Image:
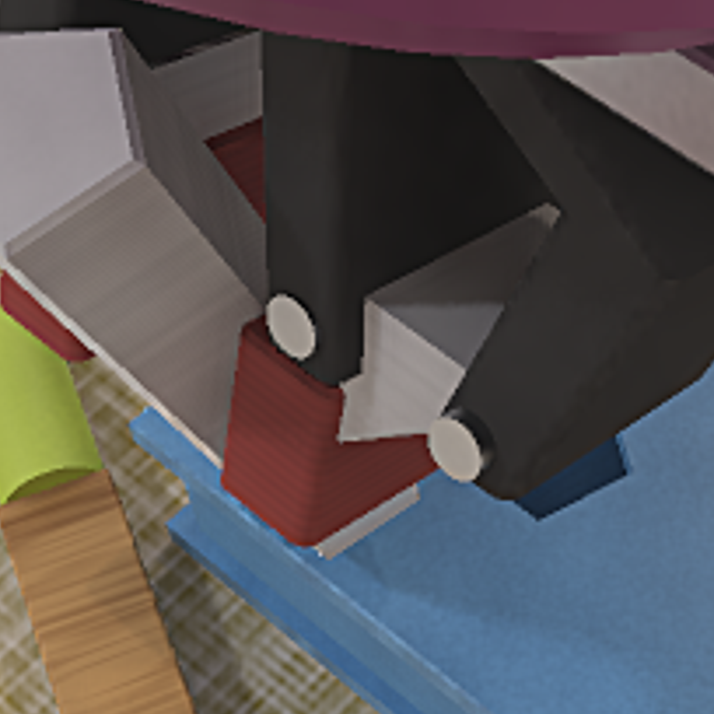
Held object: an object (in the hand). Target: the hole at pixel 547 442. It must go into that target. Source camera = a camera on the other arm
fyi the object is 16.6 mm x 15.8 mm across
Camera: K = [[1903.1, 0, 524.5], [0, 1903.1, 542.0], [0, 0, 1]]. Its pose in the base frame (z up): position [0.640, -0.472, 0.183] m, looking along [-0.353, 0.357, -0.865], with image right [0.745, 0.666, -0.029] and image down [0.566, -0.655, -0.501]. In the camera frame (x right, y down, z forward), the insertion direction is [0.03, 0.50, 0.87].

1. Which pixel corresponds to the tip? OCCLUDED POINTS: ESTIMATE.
[340, 473]

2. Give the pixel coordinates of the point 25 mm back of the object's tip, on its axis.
[250, 376]

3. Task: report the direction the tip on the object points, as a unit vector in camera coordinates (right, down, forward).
[0.20, 0.29, 0.94]

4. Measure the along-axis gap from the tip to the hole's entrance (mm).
7.0

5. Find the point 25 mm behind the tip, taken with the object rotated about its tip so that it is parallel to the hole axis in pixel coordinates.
[306, 314]

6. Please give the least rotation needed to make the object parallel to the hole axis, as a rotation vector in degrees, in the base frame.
[-16, -1, 0]

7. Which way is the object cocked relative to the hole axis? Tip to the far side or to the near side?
Far side

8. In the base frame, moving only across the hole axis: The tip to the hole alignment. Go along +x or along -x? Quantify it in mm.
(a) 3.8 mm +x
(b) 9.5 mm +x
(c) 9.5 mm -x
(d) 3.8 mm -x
b

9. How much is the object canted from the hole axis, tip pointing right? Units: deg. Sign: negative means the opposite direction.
12

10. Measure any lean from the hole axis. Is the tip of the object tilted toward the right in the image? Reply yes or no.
yes

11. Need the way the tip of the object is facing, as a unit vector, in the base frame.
[-0.01, 0.28, -0.96]

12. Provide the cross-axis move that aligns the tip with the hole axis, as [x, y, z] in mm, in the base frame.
[9.5, 18.8, 0.0]

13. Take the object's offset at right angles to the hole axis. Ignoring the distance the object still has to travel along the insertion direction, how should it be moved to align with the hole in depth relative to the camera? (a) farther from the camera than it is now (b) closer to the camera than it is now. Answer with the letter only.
a

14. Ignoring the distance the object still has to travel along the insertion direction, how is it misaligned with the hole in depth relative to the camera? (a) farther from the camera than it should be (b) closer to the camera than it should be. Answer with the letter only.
b

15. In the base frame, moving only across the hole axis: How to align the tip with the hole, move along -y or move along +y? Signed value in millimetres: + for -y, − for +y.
-18.8

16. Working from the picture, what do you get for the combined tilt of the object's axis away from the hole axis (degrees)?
16
